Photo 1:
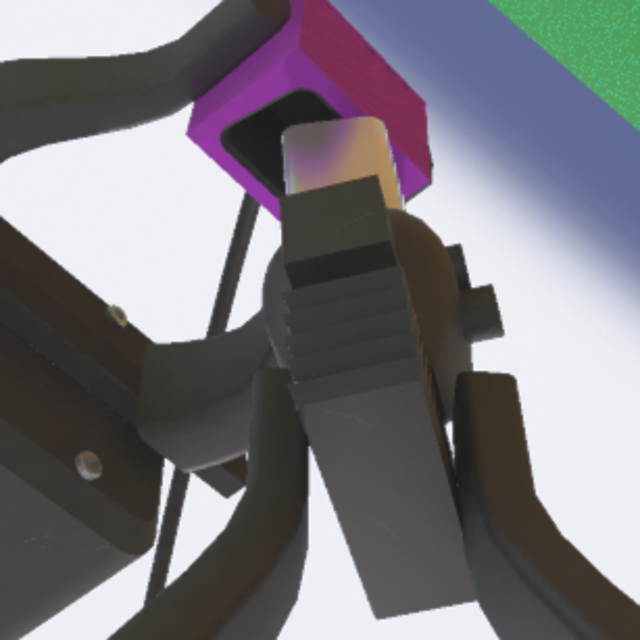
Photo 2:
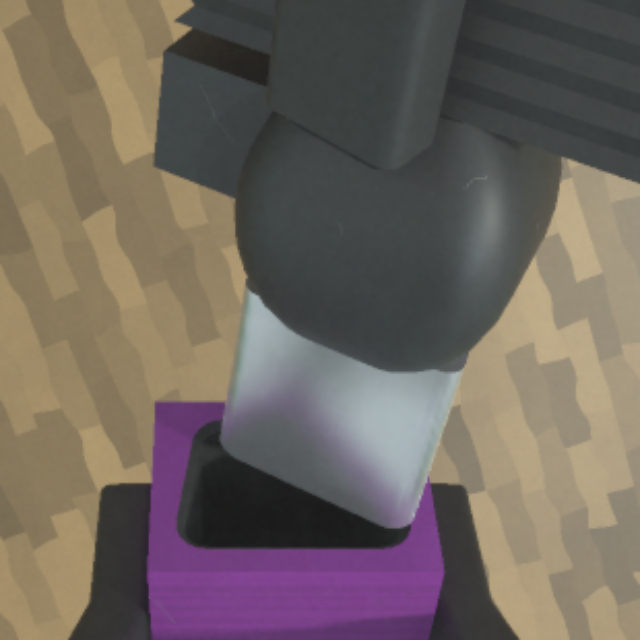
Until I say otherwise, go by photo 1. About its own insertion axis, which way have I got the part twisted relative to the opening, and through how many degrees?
Clockwise, through 28 degrees.
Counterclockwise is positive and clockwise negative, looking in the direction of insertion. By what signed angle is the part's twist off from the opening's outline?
-28°
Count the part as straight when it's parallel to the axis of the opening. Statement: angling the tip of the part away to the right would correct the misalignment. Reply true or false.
true
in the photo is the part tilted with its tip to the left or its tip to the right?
left
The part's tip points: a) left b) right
a
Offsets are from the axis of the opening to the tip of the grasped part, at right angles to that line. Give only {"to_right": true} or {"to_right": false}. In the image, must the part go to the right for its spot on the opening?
{"to_right": false}
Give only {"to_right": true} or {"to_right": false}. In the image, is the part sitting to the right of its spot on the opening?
{"to_right": true}
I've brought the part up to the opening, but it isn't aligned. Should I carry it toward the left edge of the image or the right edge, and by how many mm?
The left edge, 5.6 mm
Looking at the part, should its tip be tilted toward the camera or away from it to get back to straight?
away
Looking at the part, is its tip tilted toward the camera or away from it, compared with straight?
toward
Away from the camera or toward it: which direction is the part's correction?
Toward the camera.
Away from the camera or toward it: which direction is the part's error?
Away from the camera.
